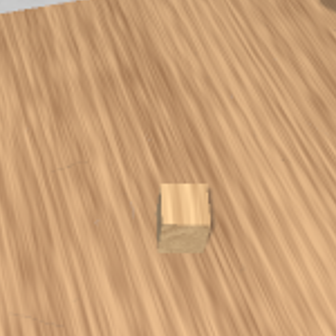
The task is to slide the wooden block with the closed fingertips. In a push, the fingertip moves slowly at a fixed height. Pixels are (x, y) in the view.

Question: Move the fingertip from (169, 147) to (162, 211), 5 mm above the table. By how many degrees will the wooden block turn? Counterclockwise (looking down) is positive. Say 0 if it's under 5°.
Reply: 30
